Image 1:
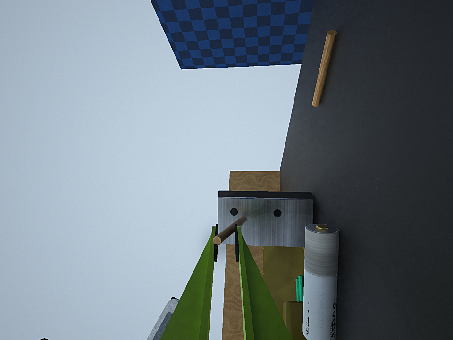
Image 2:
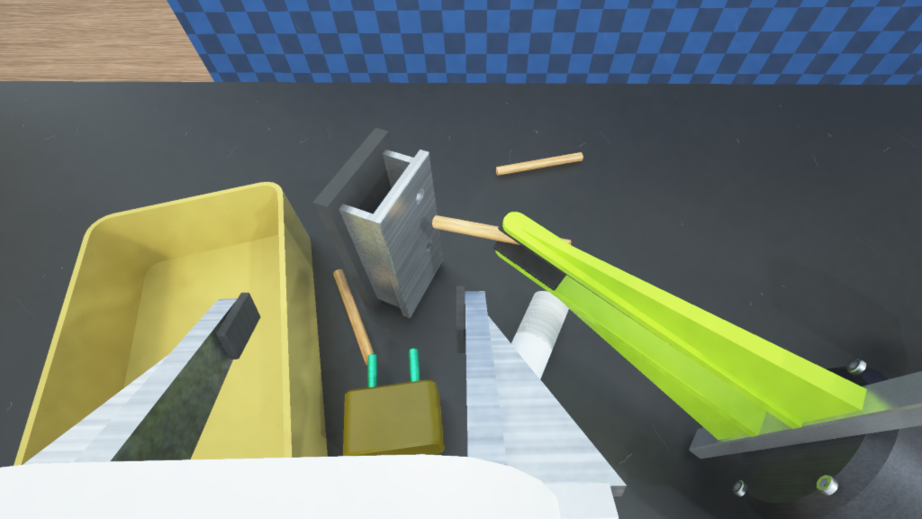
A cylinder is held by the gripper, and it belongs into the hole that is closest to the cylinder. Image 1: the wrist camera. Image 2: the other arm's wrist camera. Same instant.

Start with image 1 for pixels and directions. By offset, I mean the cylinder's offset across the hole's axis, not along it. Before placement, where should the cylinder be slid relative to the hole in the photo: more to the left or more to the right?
It should be slid more to the left.
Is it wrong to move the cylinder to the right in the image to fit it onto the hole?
Yes
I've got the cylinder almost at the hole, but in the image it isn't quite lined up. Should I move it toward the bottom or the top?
top
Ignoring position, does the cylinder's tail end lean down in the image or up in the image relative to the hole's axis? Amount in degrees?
0°
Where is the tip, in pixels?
x=243, y=219
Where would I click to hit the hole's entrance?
x=234, y=211
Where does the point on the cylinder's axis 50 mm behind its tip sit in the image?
x=221, y=237
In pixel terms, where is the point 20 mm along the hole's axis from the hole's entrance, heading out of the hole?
x=231, y=217
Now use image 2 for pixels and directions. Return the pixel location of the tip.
x=435, y=221
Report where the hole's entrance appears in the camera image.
x=420, y=196
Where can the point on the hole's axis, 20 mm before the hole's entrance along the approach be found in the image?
x=463, y=210
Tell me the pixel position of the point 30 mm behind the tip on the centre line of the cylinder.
x=500, y=234
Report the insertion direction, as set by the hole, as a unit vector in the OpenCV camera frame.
[-0.91, -0.33, 0.26]
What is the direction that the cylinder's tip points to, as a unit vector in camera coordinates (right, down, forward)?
[-0.88, -0.20, 0.42]
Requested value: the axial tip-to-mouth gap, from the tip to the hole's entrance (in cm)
0.82 cm
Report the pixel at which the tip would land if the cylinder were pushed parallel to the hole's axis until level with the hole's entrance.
x=418, y=216
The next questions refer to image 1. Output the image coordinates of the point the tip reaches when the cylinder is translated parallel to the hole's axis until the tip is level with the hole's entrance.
x=244, y=216
